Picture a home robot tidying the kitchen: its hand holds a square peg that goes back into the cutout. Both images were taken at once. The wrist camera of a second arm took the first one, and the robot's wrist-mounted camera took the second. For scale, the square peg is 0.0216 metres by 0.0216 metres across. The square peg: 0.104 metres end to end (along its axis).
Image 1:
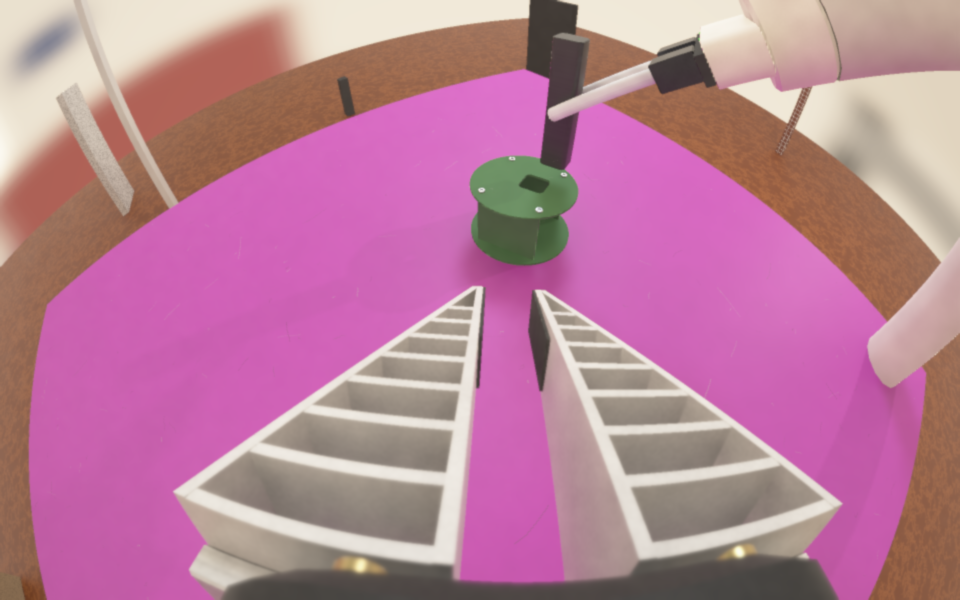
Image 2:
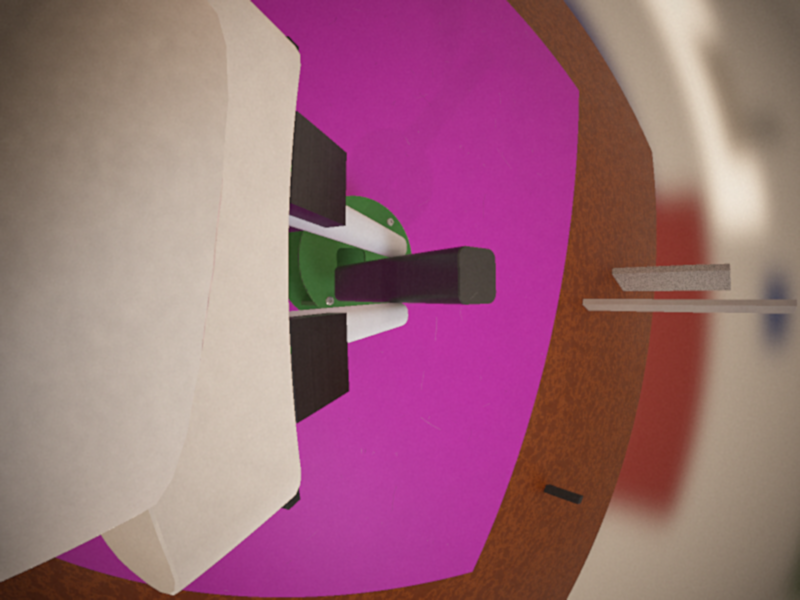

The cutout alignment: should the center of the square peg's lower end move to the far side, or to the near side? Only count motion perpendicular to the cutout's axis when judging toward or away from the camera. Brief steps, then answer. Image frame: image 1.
Image 1: tip at x=555, y=161, cutout at x=534, y=183
Image 2: tip at x=349, y=283, cutout at x=351, y=263
Let g be the gap along the axis, d the offset away from image 1's camera, and s the offset to the right in image 1
s ≈ 14.7 mm
In image 1 it looks 20.3 mm out along the axis: 0.82 g + 0.57 d - 0.02 s = 20.3
In image 2 it looks 11.8 mm across the axis (down is positive): 0.99 d + 0.13 s = 11.8
Solving: g = 18.2 mm, d = 10.0 mm
Answer: Near side
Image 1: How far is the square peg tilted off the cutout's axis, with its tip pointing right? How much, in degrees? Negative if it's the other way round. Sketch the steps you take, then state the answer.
Tip at x=555, y=161
50 mm back along its center line: x=563, y=106
If it were straight, that would be at x=562, y=106
The difference has a component of 0.5 px right
At about 1.36 px/mm, that's 0.5 / 1.36 = 0.4 mm
Its rear end leans asin(0.4 / 50) = 0° that way
Answer: 0
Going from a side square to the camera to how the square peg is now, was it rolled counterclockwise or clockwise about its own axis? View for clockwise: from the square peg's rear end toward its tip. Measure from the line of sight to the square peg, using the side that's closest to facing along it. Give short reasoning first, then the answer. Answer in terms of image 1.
Across its tip, its midline runs from x=543, y=157 to x=567, y=165
Square to the camera, that would run from x=542, y=159 to x=567, y=163
So it's rolled about 17° clockwise
Answer: Clockwise
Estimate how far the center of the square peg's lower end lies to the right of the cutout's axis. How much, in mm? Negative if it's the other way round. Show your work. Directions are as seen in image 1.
Tip at x=555, y=161, cutout at x=534, y=183
Gap along the axis ≈ 18.1 mm
Pushed straight in, it lands at x=552, y=179
Its miss has a component of 17.6 px right
Scale that way ≈ 1.2 px/mm
Offset = 17.6 / 1.2 = 14.7 mm
Answer: +14.7
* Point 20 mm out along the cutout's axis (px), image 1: x=536, y=163
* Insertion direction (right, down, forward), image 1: [0.02, 0.59, 0.81]
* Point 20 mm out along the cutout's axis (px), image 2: x=366, y=261
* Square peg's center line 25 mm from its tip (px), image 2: x=370, y=282
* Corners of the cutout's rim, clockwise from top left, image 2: x=336, y=247, x=365, y=248, x=365, y=280, x=337, y=280
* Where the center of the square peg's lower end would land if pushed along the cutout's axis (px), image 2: x=337, y=284
